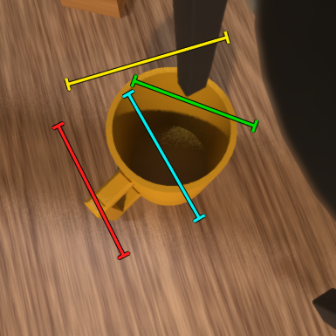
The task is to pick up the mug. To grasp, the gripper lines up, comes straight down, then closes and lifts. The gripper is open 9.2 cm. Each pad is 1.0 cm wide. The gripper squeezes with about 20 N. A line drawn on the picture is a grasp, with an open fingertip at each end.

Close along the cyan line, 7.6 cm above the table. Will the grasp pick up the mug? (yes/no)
yes
